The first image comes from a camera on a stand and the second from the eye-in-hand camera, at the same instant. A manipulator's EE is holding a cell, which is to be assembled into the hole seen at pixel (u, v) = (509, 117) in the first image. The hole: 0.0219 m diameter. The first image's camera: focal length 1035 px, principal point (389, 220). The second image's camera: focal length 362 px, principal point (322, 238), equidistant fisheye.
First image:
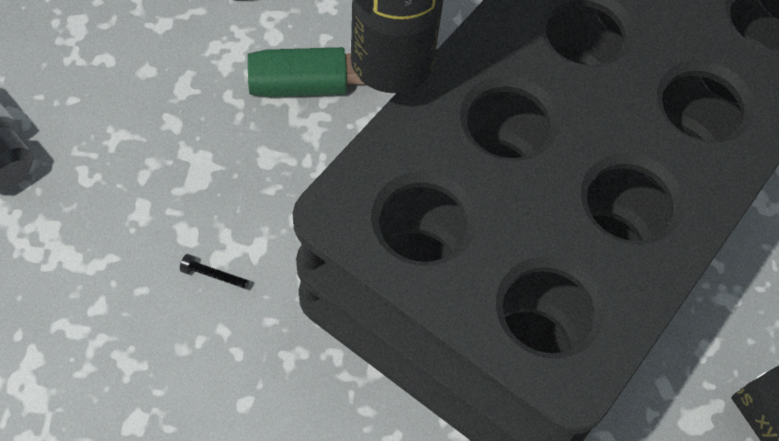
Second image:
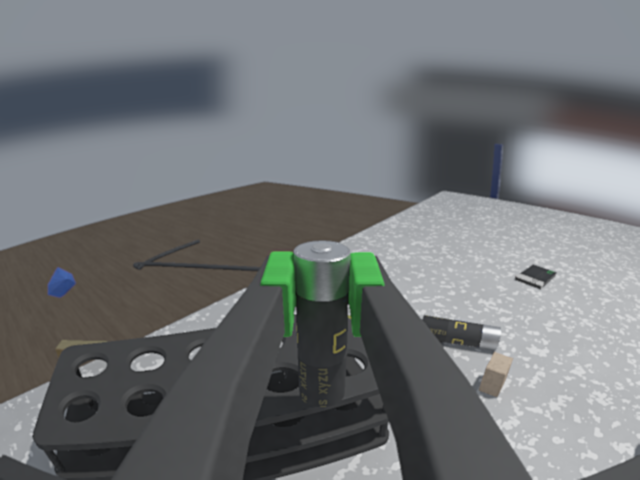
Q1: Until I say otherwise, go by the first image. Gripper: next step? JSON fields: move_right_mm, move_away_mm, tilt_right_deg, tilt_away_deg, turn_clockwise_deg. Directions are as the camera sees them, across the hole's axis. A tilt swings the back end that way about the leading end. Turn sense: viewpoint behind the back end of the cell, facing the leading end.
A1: {"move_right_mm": 32.0, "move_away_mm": -3.6, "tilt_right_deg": 0, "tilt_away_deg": 0, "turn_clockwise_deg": 0}
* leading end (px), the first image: (392, 59)
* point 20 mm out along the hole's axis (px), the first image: (522, 72)
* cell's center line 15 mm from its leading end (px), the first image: (395, 22)
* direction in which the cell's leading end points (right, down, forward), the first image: [-0.05, 0.45, 0.89]
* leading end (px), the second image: (322, 392)
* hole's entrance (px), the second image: (281, 376)
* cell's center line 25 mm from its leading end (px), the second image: (322, 349)
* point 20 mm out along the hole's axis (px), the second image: (279, 346)
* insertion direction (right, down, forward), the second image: [0.00, 0.95, 0.32]
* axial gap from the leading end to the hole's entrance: 11.3 mm
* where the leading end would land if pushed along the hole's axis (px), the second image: (322, 408)
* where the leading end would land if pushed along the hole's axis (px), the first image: (390, 84)
